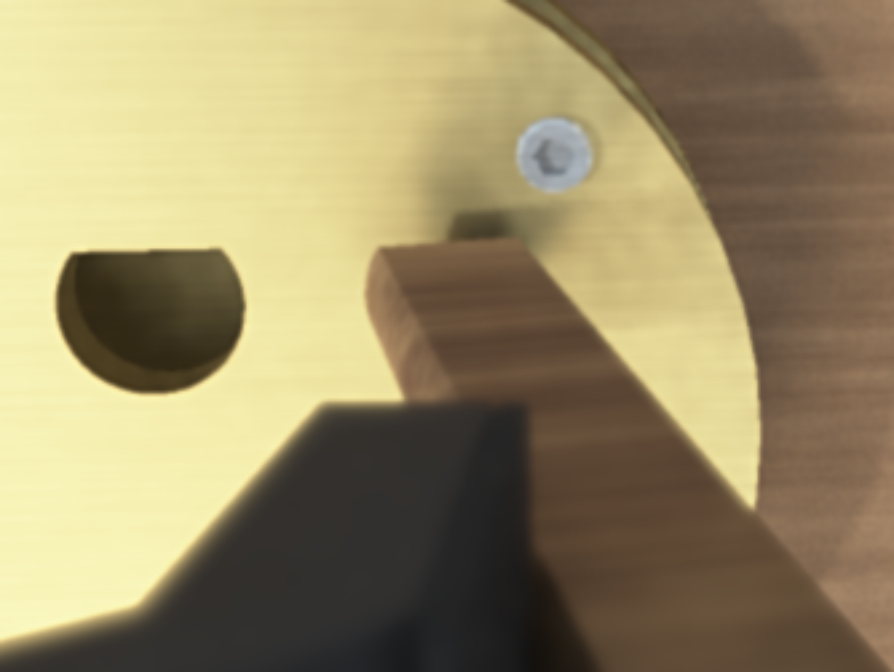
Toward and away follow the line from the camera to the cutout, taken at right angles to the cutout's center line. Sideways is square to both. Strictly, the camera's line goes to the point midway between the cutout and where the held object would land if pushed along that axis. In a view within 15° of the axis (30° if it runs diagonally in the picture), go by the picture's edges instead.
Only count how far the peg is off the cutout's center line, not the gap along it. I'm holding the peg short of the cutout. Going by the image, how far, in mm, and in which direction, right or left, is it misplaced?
21.7 mm, right
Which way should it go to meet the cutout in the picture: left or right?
Left
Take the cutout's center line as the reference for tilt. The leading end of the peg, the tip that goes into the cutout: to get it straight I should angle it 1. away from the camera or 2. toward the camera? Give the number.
2
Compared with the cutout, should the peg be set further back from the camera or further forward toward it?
Further back
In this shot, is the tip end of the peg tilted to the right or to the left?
It's tilted to the left.
